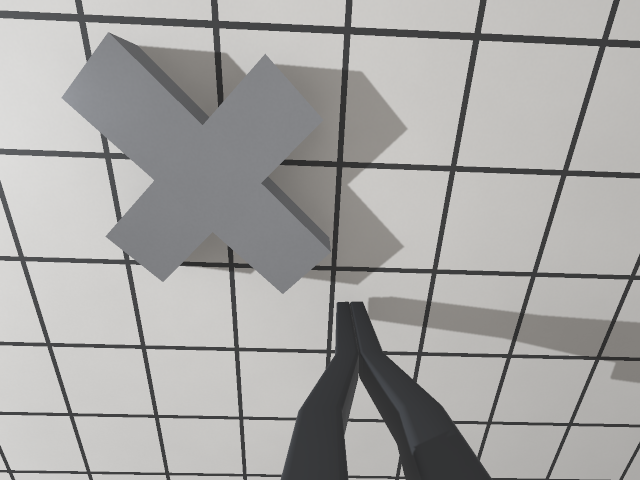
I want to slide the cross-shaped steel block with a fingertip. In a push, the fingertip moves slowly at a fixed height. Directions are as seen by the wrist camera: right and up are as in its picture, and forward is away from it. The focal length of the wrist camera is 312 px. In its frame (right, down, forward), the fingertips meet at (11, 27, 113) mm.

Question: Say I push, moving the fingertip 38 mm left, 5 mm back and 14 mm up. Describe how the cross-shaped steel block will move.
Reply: It slides, and turns clockwise by about 15° (seen from above).

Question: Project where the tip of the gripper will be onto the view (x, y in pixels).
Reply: (242, 277)

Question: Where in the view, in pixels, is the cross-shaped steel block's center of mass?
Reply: (215, 178)
